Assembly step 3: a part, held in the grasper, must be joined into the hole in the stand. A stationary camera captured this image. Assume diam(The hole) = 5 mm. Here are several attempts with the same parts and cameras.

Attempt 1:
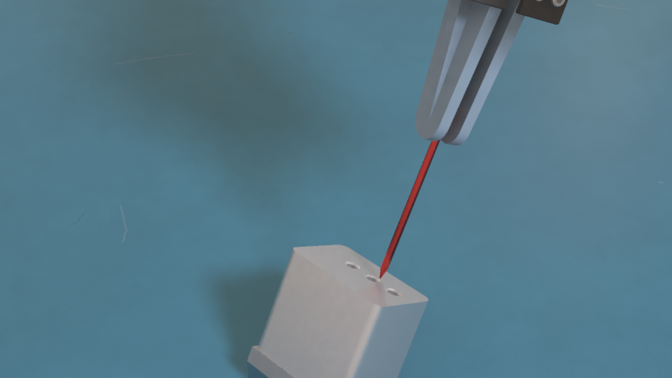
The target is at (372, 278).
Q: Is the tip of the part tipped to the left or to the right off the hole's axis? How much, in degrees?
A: left, 1°
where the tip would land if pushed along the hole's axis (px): (379, 279)
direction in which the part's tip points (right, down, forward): [-0.35, 0.91, 0.22]

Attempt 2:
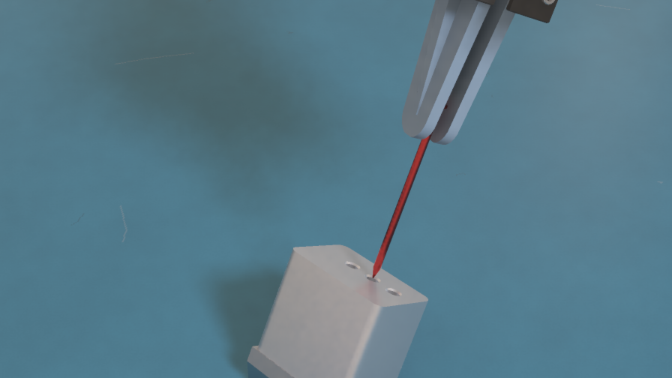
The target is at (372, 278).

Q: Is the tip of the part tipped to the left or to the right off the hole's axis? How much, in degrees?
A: 0°
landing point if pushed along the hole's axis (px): (372, 278)
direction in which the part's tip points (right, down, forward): [-0.33, 0.91, 0.26]

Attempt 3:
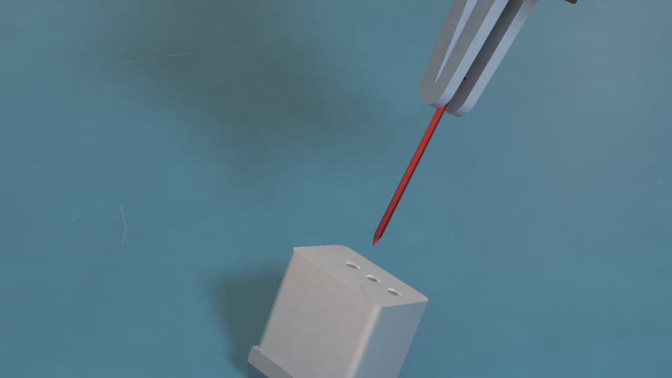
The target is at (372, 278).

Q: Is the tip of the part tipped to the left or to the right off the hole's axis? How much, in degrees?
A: left, 6°
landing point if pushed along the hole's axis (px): (361, 274)
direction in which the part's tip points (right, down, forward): [-0.43, 0.88, 0.21]

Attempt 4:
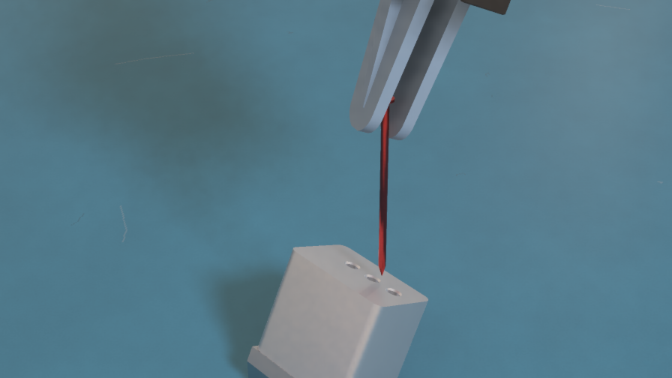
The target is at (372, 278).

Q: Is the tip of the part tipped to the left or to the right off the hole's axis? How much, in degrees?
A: right, 17°
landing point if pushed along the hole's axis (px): (379, 280)
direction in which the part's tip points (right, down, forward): [0.00, 0.90, 0.43]

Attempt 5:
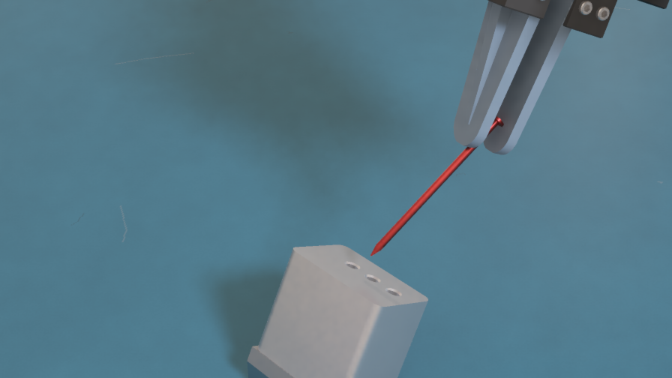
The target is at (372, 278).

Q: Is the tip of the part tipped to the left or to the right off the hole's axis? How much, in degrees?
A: left, 22°
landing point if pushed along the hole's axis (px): (363, 274)
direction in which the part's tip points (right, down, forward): [-0.68, 0.73, -0.09]

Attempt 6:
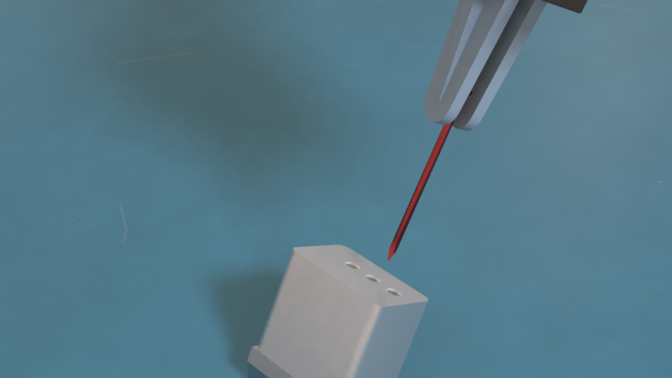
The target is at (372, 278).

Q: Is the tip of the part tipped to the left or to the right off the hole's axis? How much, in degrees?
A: left, 3°
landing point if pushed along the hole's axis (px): (379, 282)
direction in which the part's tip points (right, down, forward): [-0.36, 0.87, 0.34]

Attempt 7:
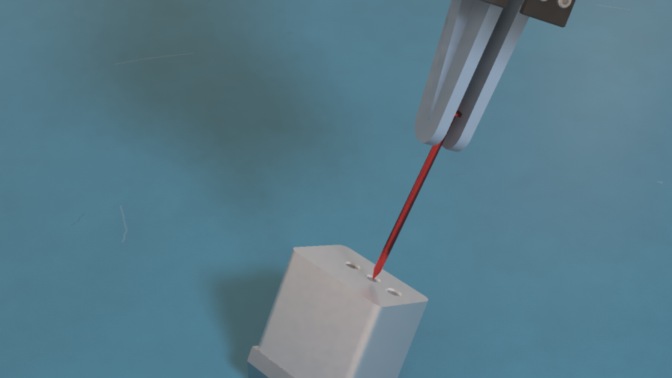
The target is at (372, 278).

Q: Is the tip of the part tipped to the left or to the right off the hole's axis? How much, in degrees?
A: left, 4°
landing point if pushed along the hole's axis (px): (371, 282)
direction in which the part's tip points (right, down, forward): [-0.39, 0.86, 0.33]

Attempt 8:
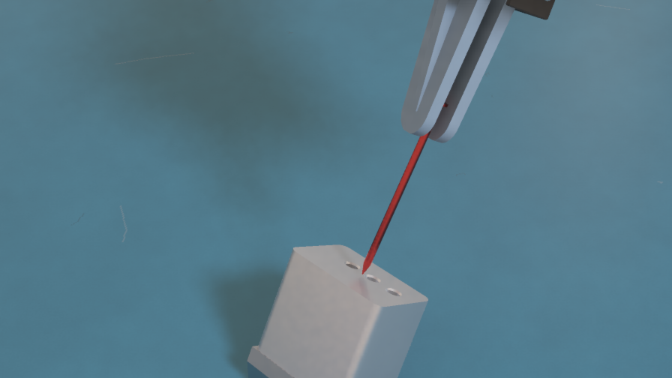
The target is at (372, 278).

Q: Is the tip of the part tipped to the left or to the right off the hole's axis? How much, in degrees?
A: left, 3°
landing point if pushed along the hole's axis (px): (361, 276)
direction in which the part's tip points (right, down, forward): [-0.39, 0.89, 0.23]
